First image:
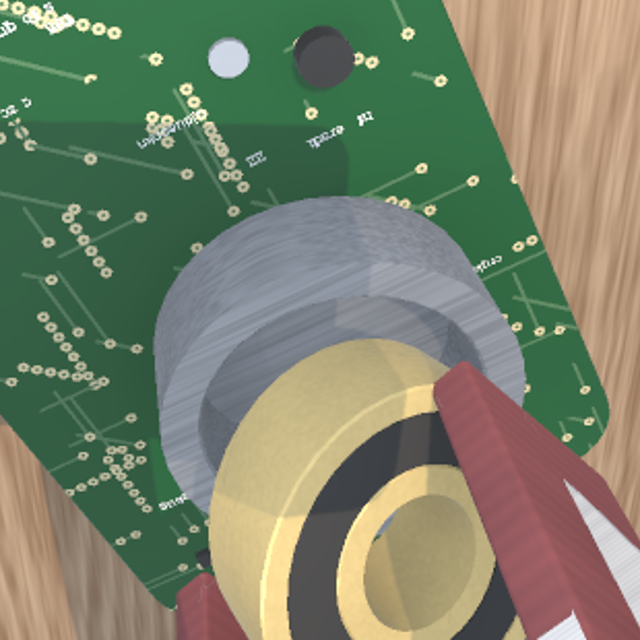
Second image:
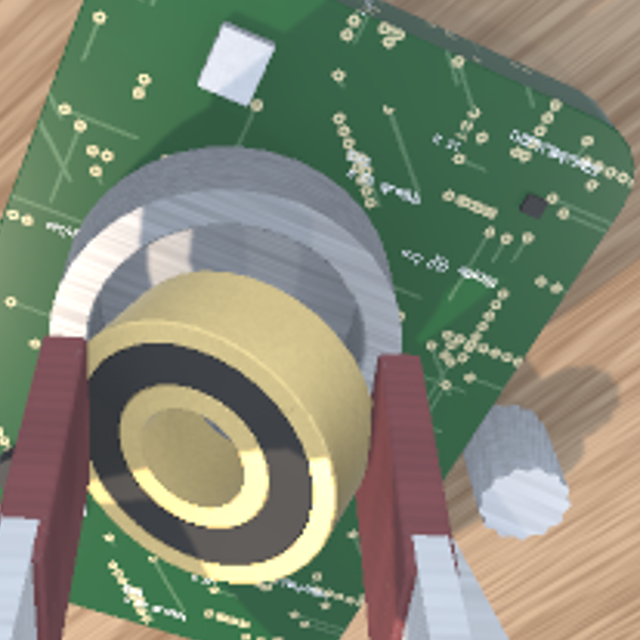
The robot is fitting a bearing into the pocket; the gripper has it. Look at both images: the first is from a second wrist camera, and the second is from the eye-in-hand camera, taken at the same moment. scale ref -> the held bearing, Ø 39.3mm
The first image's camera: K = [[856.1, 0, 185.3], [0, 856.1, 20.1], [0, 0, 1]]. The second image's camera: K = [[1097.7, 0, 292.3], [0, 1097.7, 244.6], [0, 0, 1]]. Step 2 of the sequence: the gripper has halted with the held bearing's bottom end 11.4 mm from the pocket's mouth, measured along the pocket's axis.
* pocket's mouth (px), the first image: (345, 414)
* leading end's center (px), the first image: (352, 495)
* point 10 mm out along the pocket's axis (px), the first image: (366, 478)
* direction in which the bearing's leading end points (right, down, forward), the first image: [-0.36, -0.02, 0.93]
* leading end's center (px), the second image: (240, 400)
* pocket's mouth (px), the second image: (226, 349)
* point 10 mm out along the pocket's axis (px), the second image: (225, 389)
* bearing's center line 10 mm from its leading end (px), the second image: (205, 441)
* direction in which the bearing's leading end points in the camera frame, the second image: [0.41, -0.41, 0.82]
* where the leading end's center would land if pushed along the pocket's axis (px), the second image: (241, 354)
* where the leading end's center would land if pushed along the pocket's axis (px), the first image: (330, 421)
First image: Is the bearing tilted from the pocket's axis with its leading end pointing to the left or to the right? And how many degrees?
left, 21°
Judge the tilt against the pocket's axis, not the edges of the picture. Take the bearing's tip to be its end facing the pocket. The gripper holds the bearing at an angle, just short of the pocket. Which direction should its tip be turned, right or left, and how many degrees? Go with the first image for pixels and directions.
Right, 21 degrees
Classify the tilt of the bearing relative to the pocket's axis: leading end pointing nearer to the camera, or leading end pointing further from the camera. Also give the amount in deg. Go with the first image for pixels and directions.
further, 15°
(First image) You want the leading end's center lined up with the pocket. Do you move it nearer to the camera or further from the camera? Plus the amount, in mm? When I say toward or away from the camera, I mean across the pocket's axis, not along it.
nearer, 0.4 mm
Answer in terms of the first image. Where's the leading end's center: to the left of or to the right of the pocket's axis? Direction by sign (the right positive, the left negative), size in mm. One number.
-2.3
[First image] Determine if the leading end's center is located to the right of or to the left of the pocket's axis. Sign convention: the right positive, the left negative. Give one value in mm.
-2.3
